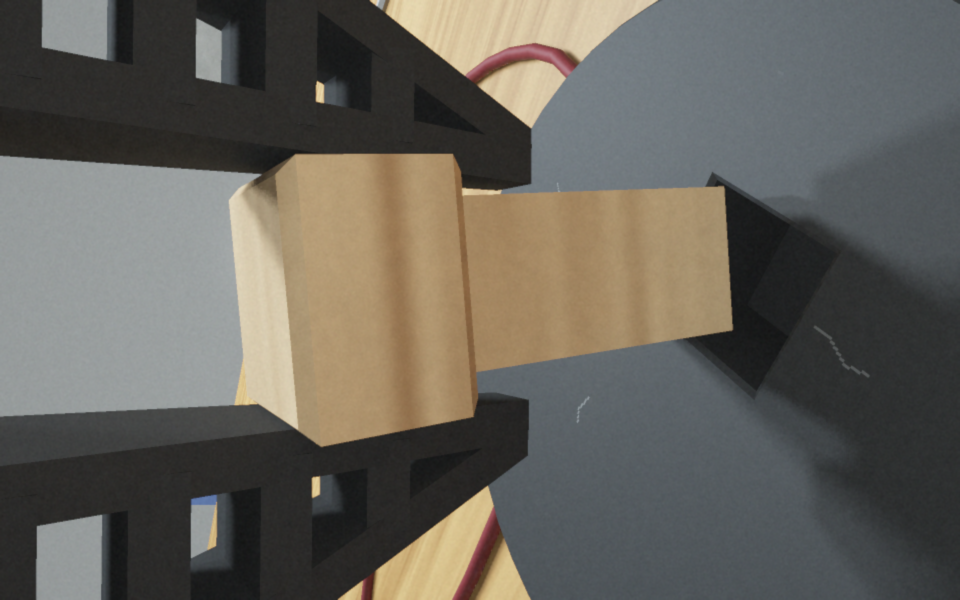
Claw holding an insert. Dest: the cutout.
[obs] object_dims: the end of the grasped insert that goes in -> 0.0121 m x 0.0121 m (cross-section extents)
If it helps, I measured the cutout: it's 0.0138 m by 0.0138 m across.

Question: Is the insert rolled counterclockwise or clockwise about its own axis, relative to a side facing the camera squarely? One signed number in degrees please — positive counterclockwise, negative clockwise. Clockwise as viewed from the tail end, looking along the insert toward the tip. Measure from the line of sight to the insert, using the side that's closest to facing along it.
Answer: -2

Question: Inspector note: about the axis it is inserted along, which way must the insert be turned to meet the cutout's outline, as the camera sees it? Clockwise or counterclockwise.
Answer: clockwise

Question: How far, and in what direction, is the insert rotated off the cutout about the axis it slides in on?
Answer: 32 degrees counterclockwise

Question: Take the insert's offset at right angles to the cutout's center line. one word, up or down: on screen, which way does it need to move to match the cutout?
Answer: down

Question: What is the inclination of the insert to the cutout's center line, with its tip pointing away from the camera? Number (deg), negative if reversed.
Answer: -3

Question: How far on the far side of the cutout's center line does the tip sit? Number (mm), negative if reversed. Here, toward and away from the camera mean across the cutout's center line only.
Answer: 3.8

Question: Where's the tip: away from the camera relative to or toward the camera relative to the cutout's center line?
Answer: away

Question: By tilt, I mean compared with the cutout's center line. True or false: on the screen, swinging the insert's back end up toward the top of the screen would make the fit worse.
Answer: False

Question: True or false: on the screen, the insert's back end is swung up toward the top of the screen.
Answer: False
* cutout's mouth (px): x=732, y=282
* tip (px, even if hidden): x=680, y=260
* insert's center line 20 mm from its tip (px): x=491, y=278
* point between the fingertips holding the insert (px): x=512, y=291
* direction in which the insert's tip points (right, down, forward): [0.88, -0.09, 0.47]
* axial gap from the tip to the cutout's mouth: 2.7 mm
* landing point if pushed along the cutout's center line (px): x=700, y=261
